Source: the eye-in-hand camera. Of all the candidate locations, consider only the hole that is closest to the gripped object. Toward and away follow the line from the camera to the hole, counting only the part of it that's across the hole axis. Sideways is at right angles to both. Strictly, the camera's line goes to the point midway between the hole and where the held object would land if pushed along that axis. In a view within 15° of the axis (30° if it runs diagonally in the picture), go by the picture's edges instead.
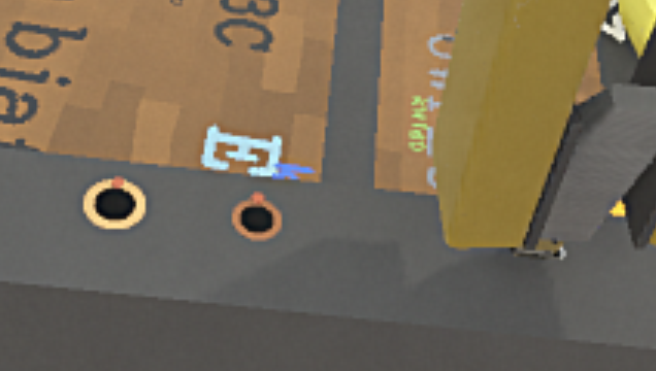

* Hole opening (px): (536, 249)
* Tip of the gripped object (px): (535, 244)
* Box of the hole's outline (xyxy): [510, 240, 562, 258]
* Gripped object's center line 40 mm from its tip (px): (638, 99)
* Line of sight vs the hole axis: 40.0°
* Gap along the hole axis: 1.4 mm
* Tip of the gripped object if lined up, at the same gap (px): (539, 244)
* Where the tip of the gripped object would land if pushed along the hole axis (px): (532, 249)

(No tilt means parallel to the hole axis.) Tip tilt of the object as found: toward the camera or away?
As found, the tip is tilted 3.4° away from the camera.

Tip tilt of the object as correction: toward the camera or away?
As correction, the tip should be tilted 3.4° toward the camera.

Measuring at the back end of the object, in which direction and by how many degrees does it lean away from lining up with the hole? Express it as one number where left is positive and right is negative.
-3.9°

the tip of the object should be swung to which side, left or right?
right

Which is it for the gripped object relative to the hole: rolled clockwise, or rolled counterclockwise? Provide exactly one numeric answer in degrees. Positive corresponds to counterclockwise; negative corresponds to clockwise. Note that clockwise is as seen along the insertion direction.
+3.2
